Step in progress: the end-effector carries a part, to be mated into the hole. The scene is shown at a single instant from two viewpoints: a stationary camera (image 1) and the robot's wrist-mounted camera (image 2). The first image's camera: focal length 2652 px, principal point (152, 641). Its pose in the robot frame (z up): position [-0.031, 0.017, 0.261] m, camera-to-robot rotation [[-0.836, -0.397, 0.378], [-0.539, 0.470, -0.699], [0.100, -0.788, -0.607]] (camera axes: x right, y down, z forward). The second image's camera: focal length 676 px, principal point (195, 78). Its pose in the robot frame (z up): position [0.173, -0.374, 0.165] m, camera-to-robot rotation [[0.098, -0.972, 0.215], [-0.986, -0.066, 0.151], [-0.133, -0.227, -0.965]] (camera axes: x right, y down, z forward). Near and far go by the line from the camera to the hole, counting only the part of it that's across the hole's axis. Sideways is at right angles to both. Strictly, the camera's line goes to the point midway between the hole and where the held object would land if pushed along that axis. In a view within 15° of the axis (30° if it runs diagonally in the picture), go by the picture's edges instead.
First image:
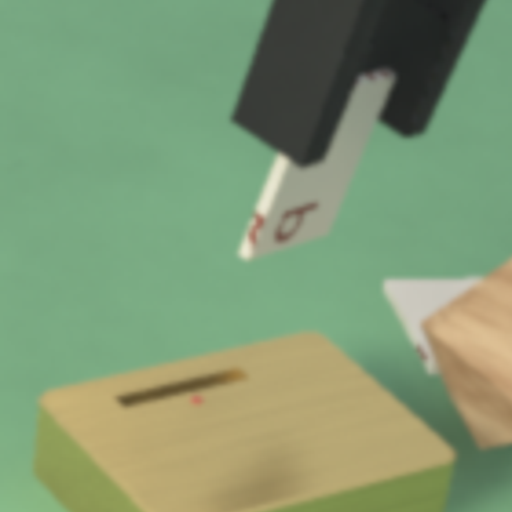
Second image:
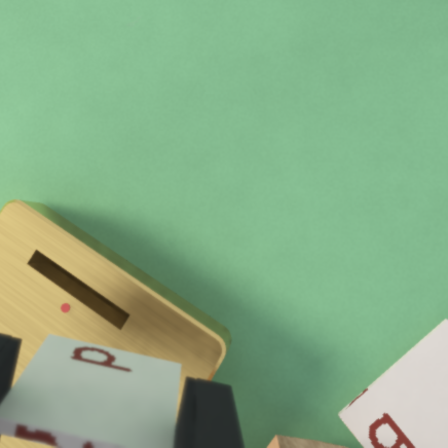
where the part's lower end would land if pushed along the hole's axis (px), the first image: (265, 367)
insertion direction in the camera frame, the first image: [-0.10, 0.79, 0.61]
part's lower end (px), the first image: (283, 244)
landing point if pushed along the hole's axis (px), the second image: (143, 334)
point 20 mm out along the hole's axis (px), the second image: (45, 296)
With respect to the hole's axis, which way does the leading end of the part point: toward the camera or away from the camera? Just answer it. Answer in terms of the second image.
away
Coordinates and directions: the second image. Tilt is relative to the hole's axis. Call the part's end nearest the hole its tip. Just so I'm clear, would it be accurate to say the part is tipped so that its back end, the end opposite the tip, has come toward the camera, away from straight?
Yes
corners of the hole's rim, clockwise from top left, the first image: (113, 396), (238, 367), (250, 378), (124, 407)
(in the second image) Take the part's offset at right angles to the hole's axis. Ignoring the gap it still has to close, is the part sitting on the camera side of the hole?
Yes
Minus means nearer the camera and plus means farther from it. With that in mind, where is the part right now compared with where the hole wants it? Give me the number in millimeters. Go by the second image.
-10.3 mm
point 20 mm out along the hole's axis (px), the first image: (195, 288)
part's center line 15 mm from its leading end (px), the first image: (314, 170)
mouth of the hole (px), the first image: (182, 387)
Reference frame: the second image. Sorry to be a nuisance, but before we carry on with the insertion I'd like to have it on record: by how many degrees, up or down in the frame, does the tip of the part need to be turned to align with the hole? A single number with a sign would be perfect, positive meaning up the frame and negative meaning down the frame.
-13°
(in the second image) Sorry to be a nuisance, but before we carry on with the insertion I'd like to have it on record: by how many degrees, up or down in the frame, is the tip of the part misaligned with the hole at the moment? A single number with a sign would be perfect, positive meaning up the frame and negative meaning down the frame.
+13°
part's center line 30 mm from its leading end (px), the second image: (82, 437)
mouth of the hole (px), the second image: (77, 288)
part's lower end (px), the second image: (113, 354)
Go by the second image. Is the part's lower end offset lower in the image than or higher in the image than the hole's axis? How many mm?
lower, 14.0 mm
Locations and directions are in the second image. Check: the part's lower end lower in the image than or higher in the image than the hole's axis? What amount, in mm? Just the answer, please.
lower, 14.0 mm
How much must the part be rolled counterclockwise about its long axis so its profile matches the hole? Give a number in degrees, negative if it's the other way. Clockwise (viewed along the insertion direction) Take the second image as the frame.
-19
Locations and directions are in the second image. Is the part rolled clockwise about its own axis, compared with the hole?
no
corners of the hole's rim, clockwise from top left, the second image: (36, 249), (130, 314), (120, 330), (26, 263)
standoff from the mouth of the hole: 24.9 mm
